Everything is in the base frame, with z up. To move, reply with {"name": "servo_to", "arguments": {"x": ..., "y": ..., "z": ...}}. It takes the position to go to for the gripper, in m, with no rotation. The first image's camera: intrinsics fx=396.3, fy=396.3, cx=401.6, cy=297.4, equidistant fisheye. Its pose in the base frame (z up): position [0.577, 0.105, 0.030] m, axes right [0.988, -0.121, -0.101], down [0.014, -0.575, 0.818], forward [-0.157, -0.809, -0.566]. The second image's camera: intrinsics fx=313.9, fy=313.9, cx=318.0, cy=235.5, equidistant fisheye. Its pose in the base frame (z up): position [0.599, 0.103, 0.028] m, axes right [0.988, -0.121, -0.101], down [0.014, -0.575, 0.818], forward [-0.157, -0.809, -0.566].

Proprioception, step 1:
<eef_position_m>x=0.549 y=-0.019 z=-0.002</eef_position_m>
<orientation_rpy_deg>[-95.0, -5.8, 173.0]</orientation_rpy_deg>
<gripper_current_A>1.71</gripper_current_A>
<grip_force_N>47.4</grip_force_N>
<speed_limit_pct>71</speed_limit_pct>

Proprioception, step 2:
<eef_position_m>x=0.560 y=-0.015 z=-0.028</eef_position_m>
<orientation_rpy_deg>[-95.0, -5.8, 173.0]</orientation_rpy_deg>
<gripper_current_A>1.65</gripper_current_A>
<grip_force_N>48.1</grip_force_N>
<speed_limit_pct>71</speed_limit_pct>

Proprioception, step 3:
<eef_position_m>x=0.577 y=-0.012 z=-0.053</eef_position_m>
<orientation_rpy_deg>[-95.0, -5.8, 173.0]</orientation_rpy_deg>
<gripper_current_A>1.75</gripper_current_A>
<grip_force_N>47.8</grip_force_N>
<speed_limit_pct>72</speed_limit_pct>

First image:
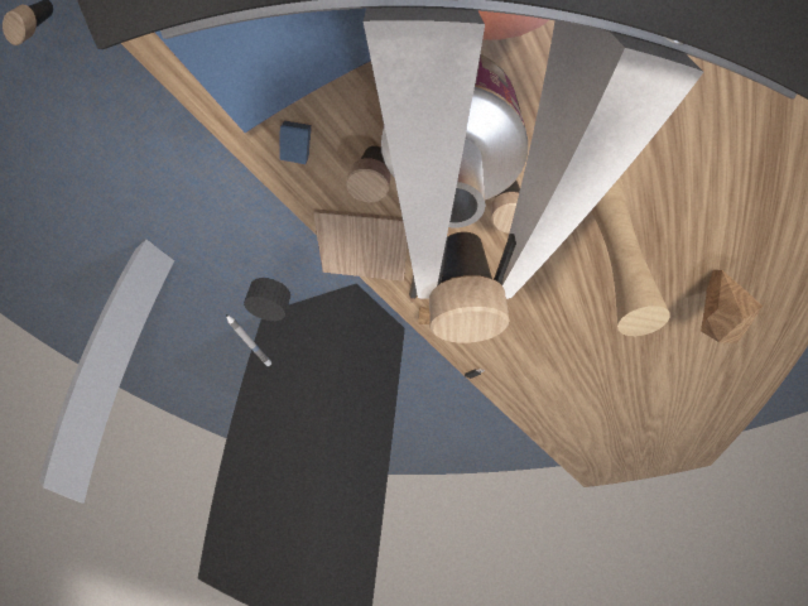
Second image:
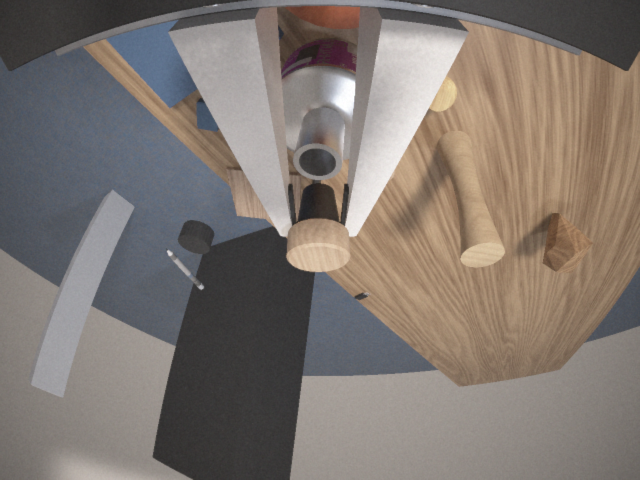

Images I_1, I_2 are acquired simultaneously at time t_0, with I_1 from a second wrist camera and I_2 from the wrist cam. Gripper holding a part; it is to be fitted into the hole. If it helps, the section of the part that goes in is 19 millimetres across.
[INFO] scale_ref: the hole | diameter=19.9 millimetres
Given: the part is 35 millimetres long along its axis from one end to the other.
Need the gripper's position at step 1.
x=0.549 y=-0.019 z=-0.002
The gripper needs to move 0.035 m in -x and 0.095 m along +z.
{"name": "servo_to", "arguments": {"x": 0.542, "y": -0.012, "z": 0.042}}
